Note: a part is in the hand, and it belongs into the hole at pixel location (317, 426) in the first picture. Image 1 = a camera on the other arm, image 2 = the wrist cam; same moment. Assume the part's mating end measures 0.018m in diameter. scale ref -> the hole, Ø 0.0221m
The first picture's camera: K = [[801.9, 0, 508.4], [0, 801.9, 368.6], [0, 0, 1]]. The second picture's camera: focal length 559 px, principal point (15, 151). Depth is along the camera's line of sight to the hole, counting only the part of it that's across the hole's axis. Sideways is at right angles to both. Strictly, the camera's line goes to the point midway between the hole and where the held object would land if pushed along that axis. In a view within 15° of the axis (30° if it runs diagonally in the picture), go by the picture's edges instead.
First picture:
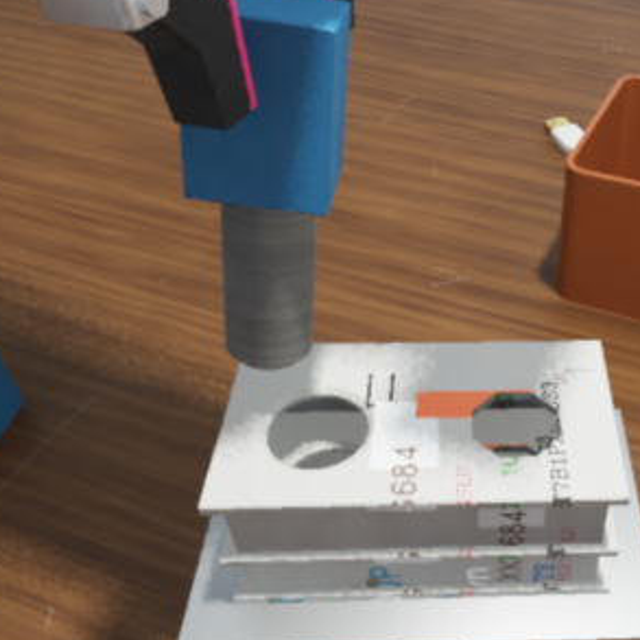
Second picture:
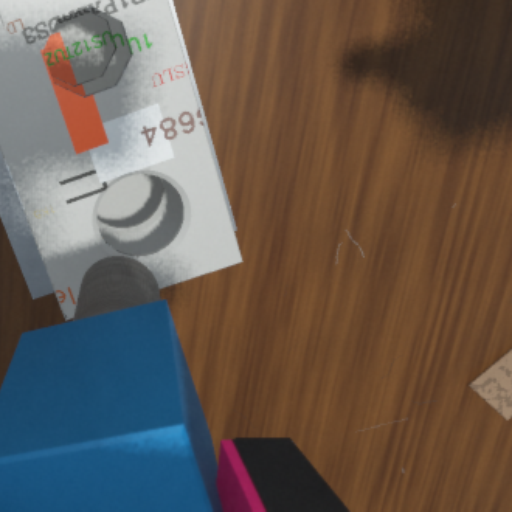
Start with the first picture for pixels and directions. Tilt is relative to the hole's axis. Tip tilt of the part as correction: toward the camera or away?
As correction, the tip should be tilted 8° away from the camera.

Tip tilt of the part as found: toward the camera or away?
As found, the tip is tilted 8° toward the camera.

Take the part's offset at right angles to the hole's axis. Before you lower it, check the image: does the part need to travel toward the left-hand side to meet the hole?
No

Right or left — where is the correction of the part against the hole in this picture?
Right

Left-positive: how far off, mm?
6.3 mm

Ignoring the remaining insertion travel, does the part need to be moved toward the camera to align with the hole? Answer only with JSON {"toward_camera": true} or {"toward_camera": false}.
{"toward_camera": true}

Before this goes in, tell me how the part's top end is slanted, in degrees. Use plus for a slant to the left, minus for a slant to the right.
-11°
